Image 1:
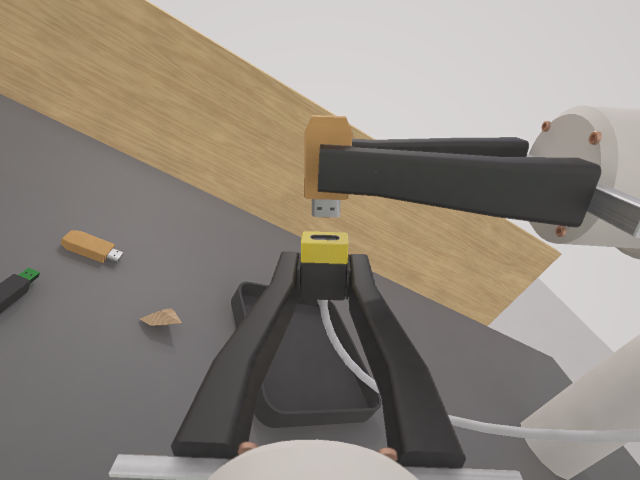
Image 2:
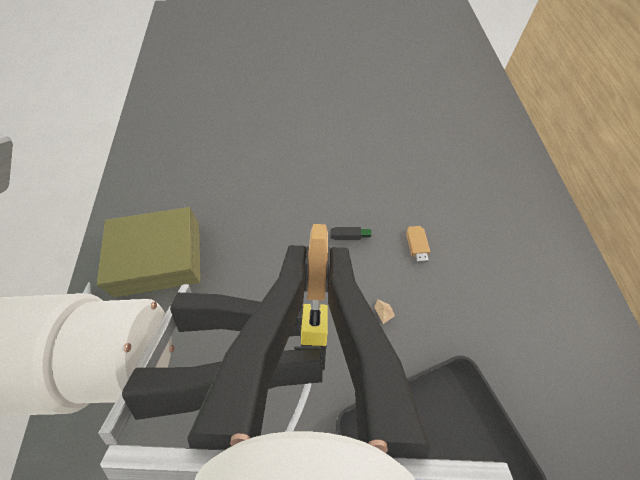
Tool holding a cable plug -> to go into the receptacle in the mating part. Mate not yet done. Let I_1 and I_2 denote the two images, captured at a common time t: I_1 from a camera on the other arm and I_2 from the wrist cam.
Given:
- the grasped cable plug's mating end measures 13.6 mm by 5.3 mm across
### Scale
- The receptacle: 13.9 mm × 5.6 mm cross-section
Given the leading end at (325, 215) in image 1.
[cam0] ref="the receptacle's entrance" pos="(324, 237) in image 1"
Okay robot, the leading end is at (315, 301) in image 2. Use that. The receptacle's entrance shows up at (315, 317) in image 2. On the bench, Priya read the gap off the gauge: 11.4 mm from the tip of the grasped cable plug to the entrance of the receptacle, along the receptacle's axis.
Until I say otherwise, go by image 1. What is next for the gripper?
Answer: It's lined up and straight, so slide it straight in.
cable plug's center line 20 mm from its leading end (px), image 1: (327, 174)
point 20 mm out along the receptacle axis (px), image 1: (326, 198)
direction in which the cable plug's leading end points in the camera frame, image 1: [-0.03, 0.91, 0.42]
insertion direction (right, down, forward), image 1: [-0.03, 0.91, 0.42]
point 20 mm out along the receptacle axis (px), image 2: (316, 289)
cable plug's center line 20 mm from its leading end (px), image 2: (317, 272)
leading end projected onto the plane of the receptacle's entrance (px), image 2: (315, 317)
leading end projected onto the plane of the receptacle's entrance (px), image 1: (324, 237)
